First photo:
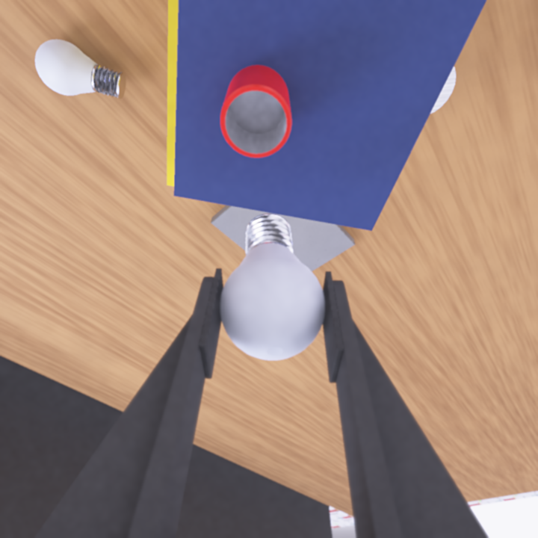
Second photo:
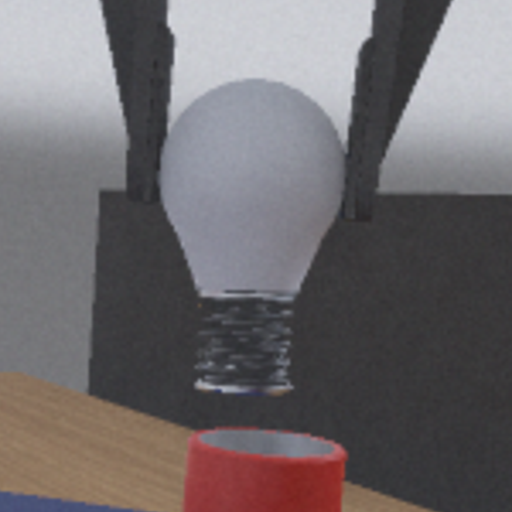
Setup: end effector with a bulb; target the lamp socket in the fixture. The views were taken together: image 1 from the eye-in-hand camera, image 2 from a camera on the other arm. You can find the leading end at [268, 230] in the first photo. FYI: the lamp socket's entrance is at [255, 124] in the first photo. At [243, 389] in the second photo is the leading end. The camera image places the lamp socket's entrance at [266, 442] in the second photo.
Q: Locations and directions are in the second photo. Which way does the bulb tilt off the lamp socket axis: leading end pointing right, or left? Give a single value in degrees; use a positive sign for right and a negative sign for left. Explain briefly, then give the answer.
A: Leading end at [243, 389]
30 mm back along its center line: [251, 175]
If it were straight, that would be at [260, 174]
The difference has a component of 8.6 px left
At about 7.24 px/mm, that's 8.6 / 7.24 = 1.2 mm
Its tail end leans asin(1.2 / 30) = 2° that way, so its leading end points right
Final answer: 2
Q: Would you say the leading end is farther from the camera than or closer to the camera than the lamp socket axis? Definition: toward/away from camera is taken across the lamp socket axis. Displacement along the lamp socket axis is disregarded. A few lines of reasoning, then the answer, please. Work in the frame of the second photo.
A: The second photo: leading end at [243, 389], lamp socket at [266, 442]
The first photo: leading end at [268, 230], lamp socket at [255, 124]
Let g be the gap along the axis, d the offset away from the second photo's camera, and s the offset to the right in the second photo
s ≈ -3.5 mm
In the second photo it looks 7.2 mm out along the axis: 0.98 g + 0.18 d = 7.2
In the first photo it looks 30.0 mm out along the axis: 0.34 g + 0.94 d + 0.09 s = 30.0
Solving: g = 1.5 mm, d = 31.7 mm
Final answer: farther
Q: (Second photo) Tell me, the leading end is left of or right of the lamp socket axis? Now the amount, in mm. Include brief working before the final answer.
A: Leading end at [243, 389], lamp socket at [266, 442]
Gap along the axis ≈ 1.6 mm
Pushed straight in, it lands at [242, 400]
Its miss has a component of 27.3 px left
Scale that way ≈ 7.85 px/mm
Offset = 27.3 / 7.85 = 3.5 mm
Final answer: 3.5 mm left
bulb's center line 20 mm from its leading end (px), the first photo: [270, 277]
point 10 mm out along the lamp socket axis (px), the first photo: [254, 139]
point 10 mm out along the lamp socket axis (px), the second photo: [273, 355]
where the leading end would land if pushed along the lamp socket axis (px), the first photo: [268, 227]
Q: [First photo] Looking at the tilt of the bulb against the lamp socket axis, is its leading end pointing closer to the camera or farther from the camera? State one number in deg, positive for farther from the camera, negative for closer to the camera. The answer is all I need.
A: -3
